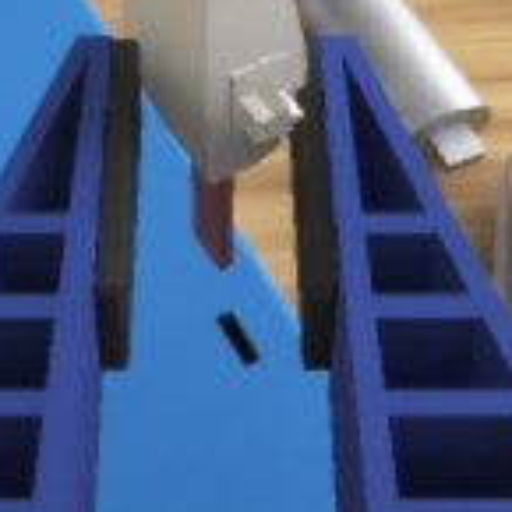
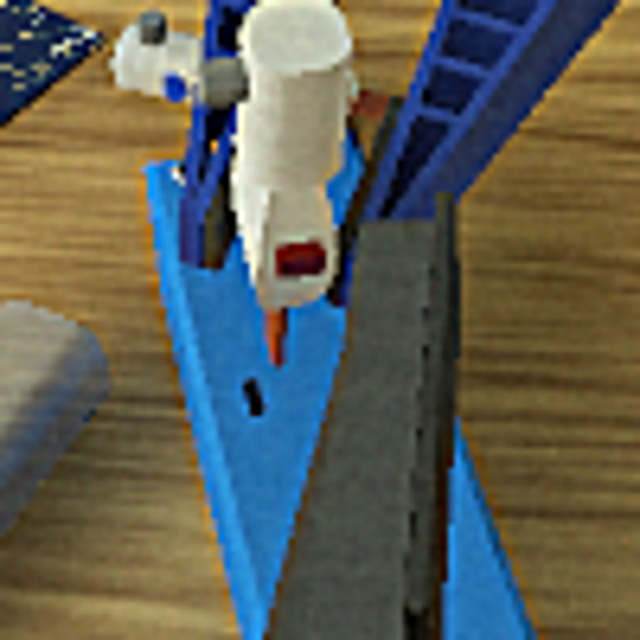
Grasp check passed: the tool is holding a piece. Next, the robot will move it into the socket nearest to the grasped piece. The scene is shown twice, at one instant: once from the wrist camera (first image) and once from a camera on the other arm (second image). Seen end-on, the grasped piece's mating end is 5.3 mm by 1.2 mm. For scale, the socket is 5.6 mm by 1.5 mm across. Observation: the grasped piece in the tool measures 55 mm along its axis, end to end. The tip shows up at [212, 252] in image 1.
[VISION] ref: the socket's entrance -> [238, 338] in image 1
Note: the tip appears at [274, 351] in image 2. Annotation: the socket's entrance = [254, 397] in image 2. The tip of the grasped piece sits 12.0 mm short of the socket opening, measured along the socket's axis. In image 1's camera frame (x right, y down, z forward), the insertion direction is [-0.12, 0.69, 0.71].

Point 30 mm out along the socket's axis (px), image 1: [286, 149]
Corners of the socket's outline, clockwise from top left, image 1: [217, 318], [230, 312], [259, 358], [245, 364]
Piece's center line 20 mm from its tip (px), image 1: [212, 98]
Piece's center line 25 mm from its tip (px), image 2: [282, 225]
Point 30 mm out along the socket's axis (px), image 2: [238, 232]
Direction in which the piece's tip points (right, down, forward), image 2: [-0.17, 0.63, 0.76]
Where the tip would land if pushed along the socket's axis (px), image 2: [279, 413]
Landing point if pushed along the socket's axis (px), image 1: [197, 320]

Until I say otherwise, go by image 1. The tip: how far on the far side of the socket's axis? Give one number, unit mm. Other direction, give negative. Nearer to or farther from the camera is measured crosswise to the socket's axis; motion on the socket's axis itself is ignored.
0.9

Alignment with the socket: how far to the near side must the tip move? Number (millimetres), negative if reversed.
0.9

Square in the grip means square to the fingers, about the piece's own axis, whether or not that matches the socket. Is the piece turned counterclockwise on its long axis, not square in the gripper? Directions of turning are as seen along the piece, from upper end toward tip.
Yes

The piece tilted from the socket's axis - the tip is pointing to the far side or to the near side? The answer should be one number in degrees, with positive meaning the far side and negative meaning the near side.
-3

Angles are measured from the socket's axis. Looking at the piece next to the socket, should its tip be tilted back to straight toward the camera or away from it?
Its tip should be tilted back away from the camera.

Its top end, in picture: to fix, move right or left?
right

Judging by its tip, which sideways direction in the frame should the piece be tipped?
Left

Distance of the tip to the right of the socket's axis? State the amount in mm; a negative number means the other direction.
-4.2

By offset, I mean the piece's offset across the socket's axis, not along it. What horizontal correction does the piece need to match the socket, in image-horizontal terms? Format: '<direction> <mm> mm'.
right 4.2 mm

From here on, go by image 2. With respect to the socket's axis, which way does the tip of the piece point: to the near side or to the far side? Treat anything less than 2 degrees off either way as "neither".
Far side

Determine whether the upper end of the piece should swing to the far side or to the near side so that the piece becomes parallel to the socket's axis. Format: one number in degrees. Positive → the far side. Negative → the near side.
7
